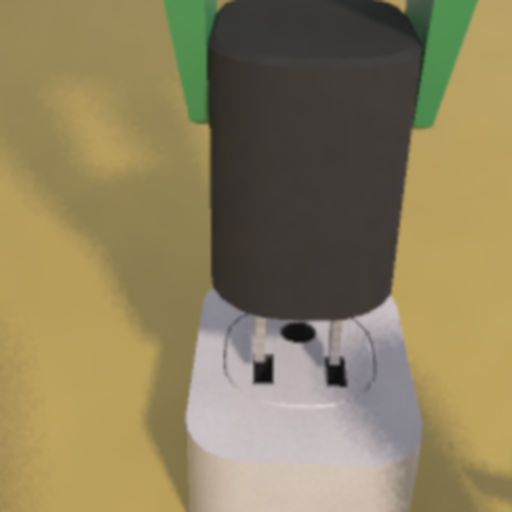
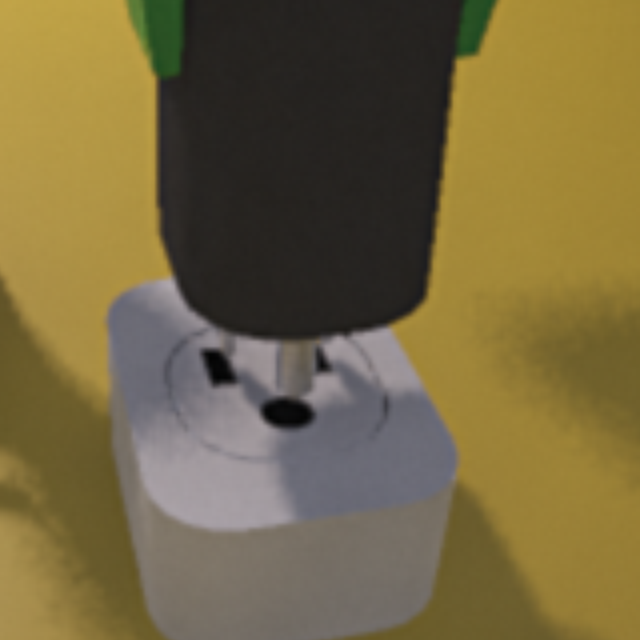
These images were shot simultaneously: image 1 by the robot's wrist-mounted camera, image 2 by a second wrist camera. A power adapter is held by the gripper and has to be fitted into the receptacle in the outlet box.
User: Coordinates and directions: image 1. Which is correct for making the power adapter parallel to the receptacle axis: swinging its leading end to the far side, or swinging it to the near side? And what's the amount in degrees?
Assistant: far side, 0.1°

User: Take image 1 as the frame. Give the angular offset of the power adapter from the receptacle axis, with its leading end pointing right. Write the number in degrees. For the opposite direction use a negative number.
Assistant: -0.2

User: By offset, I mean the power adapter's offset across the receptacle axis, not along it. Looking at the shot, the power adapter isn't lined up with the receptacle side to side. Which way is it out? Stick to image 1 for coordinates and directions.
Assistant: Left
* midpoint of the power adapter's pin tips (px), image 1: x=296, y=335
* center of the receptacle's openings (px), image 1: x=298, y=351
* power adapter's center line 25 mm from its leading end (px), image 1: x=302, y=212
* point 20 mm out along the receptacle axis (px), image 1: x=303, y=257
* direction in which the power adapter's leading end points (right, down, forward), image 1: [-0.01, 0.86, 0.51]
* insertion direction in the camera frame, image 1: [0.00, 0.86, 0.51]
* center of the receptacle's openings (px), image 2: x=275, y=384
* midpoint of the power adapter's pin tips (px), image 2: x=282, y=360
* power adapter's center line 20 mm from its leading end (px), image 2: x=289, y=223
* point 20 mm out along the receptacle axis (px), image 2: x=283, y=250
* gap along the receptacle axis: 3.7 mm
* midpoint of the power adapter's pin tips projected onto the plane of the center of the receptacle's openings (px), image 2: x=280, y=383
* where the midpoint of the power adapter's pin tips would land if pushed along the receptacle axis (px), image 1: x=295, y=351
